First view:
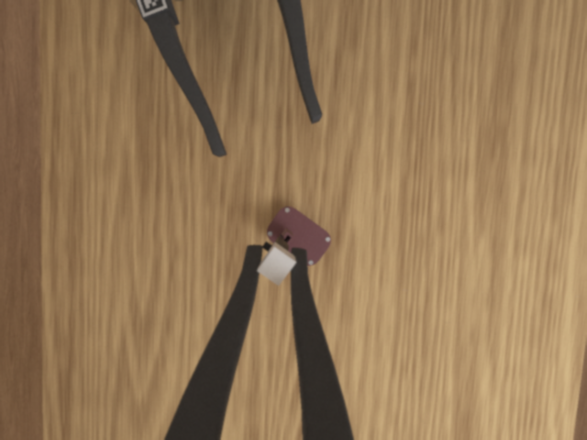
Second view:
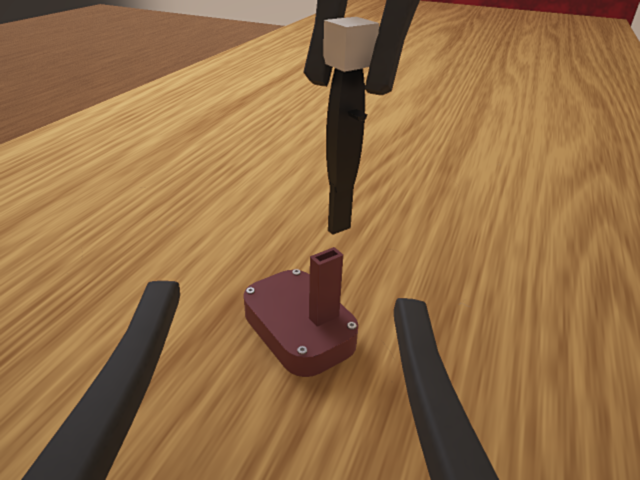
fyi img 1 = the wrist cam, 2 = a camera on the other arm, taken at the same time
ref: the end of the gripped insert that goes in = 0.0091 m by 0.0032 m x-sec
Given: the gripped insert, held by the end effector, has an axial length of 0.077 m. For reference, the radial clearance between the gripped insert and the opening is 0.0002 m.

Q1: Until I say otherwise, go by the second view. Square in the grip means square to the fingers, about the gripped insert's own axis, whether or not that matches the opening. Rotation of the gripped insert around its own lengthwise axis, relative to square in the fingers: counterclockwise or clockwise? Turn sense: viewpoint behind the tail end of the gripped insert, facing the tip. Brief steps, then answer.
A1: Across its tip, its midline runs from (330, 233) to (347, 226)
Square in the fingers, that would run from (335, 235) to (343, 224)
So it's rolled about 31° clockwise
=> Clockwise

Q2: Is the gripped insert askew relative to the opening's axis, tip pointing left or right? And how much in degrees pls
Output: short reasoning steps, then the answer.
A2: Tip at (339, 229)
50 mm back along its center line: (346, 106)
If it were straight, that would be at (346, 106)
The difference has a component of 0.0 px left
At about 2.96 px/mm, that's 0.0 / 2.96 = 0.0 mm
Its tail end leans asin(0.0 / 50) = 0° that way
=> 0°

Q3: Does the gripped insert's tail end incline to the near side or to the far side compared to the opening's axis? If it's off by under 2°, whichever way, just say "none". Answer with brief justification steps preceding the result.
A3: Tip at (339, 229)
50 mm back along its center line: (346, 106)
If it were straight, that would be at (346, 106)
The difference has a component of 0.0 px to the far side
At about 1.01 px/mm, that's 0.0 / 1.01 = 0.0 mm
Its tail end leans asin(0.0 / 50) = 0° that way
=> none

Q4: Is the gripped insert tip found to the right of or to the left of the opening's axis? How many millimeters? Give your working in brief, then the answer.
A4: Tip at (339, 229), opening at (326, 255)
Gap along the axis ≈ 16.3 mm
Pushed straight in, it lands at (337, 262)
Its miss has a component of 10.8 px right
Scale that way ≈ 2.39 px/mm
Offset = 10.8 / 2.39 = 4.5 mm
=> Right, 4.5 mm

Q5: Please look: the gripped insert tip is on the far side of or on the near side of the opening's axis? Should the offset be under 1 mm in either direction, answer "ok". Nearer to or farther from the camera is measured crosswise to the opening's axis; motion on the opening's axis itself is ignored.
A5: Near side

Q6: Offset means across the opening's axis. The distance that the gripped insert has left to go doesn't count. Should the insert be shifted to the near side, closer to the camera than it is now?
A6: No
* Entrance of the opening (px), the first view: (285, 241)
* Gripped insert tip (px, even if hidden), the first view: (278, 240)
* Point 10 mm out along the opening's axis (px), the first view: (286, 243)
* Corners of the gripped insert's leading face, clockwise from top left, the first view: (280, 234), (283, 236), (276, 246), (273, 243)
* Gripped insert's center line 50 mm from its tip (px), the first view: (277, 254)
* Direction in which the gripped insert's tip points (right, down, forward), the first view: [-0.05, -0.07, 1.00]
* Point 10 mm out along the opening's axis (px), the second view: (327, 236)
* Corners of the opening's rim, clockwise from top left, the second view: (315, 257), (333, 249), (338, 254), (320, 261)
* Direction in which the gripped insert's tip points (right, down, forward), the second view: [-0.03, 0.82, 0.57]
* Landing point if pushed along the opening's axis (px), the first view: (278, 237)
